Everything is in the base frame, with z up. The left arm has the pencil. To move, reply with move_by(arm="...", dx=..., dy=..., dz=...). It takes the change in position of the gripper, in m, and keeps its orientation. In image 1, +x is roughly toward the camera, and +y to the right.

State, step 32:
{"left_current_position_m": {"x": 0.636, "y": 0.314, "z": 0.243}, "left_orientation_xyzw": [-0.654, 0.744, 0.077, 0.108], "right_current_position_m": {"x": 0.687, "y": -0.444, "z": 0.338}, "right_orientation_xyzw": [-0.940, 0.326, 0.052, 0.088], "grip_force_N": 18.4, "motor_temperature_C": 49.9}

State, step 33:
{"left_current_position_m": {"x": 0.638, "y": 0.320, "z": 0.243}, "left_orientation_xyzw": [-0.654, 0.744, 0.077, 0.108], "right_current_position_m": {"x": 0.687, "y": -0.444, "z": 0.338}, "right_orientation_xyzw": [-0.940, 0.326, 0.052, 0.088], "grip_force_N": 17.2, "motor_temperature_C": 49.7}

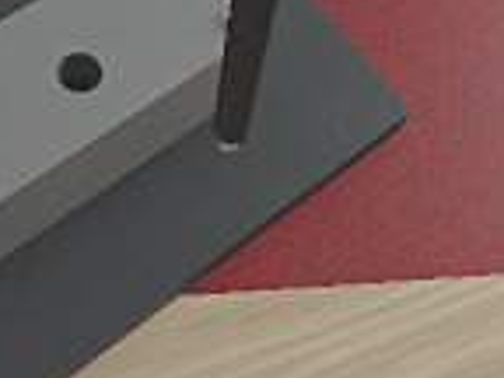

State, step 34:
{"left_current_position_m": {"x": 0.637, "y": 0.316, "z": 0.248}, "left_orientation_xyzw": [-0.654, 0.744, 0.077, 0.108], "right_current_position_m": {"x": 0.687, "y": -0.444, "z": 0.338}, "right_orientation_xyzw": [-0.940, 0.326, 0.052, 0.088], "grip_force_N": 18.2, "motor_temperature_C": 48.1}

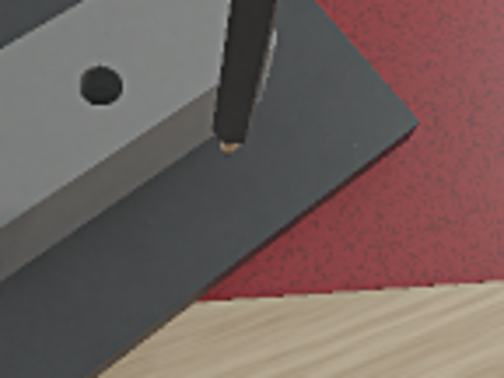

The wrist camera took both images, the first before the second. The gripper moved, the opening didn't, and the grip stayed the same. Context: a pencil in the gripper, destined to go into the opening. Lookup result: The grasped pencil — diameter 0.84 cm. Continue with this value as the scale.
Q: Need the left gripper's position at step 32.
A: {"x": 0.636, "y": 0.314, "z": 0.243}

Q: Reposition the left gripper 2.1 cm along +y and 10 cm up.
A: move_by(arm="left", dx=0.000, dy=0.021, dz=0.100)
